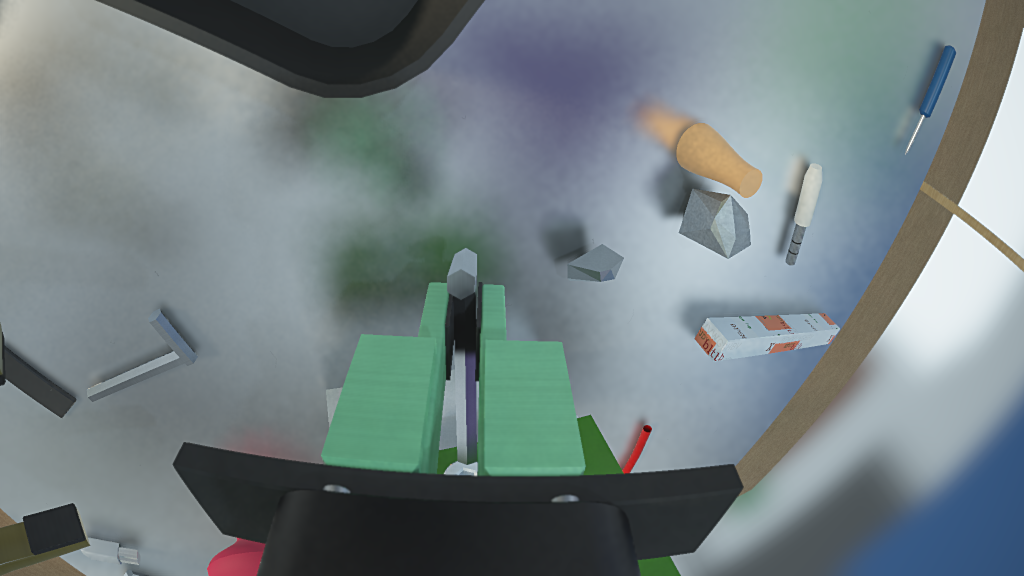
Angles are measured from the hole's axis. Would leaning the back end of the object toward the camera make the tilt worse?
No
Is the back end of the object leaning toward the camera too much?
No
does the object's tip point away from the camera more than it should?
no
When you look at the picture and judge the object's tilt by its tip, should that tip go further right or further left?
The tip should go further left.
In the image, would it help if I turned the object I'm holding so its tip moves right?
No
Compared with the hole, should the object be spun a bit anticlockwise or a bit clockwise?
anticlockwise
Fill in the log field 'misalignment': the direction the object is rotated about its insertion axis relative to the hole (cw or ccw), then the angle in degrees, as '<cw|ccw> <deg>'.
cw 18
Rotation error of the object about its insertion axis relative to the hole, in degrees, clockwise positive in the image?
+18
